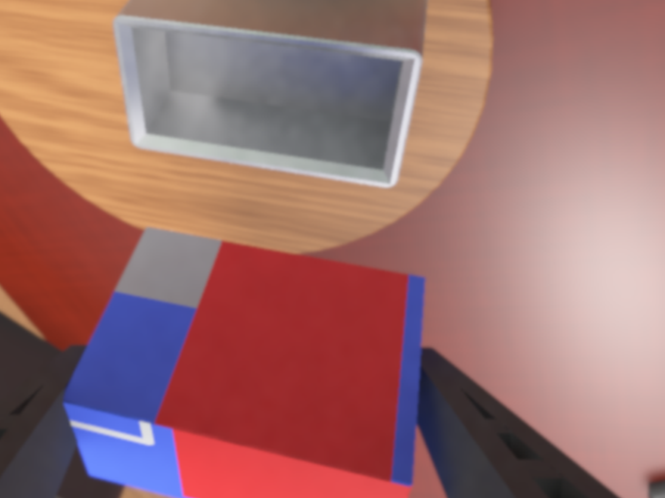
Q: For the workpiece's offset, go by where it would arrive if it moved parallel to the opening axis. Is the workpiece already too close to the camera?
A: No
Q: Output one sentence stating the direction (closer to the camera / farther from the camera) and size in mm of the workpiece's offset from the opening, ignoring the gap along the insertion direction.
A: The workpiece is 20 mm farther from the camera.
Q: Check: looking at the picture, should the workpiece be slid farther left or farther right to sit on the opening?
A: Farther left
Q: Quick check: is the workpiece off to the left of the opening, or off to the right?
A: It's off to the right.
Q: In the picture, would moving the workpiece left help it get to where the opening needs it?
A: Yes
